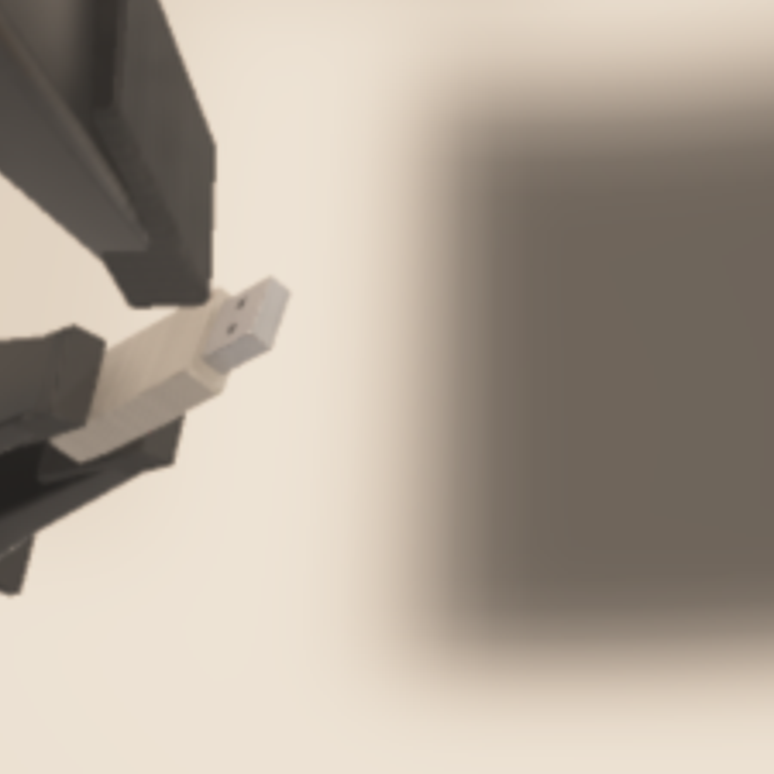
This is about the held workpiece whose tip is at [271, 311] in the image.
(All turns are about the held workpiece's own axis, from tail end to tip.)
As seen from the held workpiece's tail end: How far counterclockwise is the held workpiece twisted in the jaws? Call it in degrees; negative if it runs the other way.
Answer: 13
